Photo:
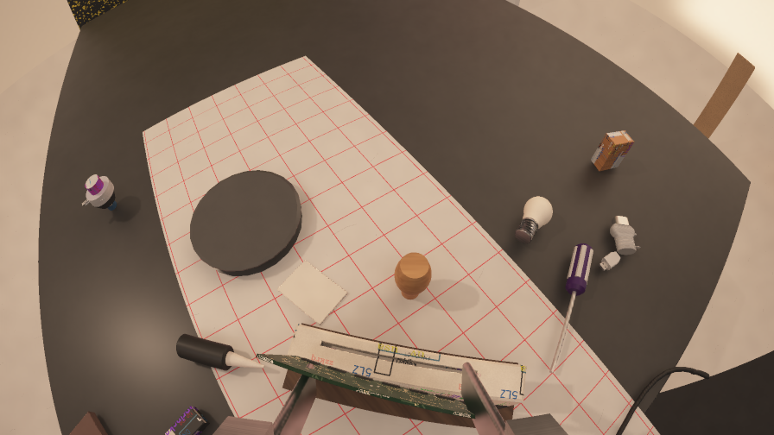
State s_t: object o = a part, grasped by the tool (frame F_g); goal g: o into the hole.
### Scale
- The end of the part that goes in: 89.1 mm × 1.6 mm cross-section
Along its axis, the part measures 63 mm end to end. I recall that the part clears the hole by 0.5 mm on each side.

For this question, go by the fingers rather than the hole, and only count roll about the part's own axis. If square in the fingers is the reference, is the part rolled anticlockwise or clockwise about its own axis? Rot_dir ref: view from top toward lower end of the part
Clockwise
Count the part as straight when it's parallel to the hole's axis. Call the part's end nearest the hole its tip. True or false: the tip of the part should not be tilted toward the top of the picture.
True
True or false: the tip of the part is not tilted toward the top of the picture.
False
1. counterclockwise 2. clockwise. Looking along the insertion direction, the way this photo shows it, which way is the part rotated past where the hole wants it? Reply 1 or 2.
2
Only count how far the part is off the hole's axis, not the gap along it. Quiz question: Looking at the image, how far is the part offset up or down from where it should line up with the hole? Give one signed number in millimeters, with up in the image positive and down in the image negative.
-12.6 mm
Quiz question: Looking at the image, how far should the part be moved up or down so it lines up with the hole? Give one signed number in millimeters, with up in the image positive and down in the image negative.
+12.6 mm
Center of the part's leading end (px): (374, 381)
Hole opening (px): (398, 360)
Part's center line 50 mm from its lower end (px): (369, 389)
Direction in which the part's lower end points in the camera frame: [0.00, 0.38, 0.92]
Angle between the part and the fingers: 21 degrees
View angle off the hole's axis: 11 degrees
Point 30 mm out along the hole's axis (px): (400, 349)
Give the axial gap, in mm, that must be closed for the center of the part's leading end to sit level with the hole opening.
Hard to tell from nearly end-on: roughly 0 to 10 mm. A look from the side would settle it.
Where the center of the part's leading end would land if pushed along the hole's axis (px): (374, 382)
